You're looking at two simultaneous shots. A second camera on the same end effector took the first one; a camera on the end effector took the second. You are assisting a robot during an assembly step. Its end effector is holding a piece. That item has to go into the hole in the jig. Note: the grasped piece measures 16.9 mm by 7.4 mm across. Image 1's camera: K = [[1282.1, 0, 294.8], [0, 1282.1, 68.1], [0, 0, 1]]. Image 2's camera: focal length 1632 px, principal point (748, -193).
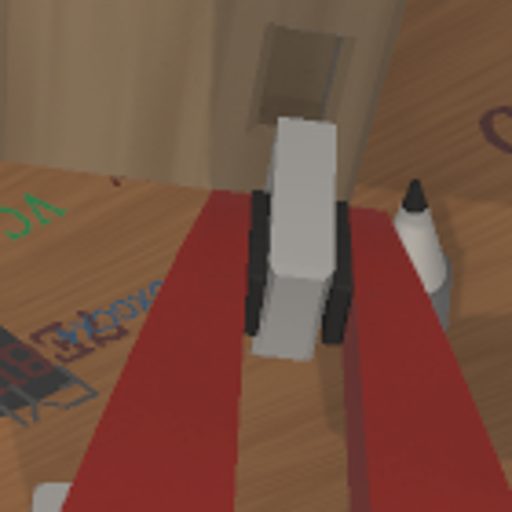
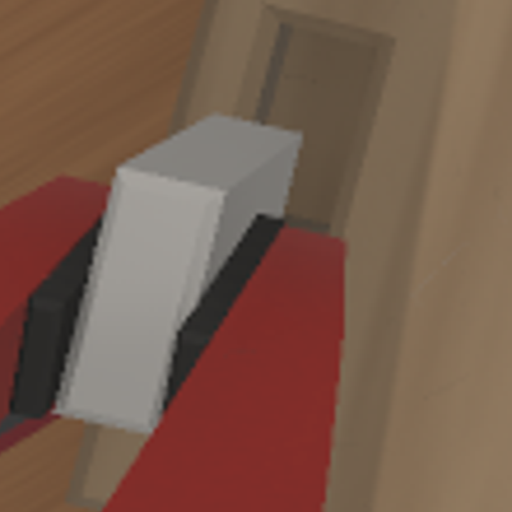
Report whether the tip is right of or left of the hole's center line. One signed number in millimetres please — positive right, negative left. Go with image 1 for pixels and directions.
0
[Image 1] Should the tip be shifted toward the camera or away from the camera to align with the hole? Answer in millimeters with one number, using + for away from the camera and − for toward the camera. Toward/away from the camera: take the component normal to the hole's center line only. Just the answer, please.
+4
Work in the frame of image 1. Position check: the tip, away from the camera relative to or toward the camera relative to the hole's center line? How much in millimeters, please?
toward, 4 mm
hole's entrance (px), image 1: (298, 89)
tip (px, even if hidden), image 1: (298, 161)
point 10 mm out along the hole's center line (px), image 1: (296, 136)
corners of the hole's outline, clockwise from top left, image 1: (275, 34), (343, 44), (319, 140), (256, 131)
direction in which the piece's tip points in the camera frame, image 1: [0.03, -0.65, 0.76]
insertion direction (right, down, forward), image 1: [0.03, -0.65, 0.76]
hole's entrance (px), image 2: (299, 135)
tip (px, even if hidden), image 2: (236, 221)
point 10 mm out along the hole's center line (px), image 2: (274, 153)
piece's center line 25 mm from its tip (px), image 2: (141, 300)
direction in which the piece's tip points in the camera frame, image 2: [-0.06, 0.04, 1.00]
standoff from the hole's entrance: 19 mm
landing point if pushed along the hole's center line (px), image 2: (288, 178)
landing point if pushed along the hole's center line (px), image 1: (302, 67)
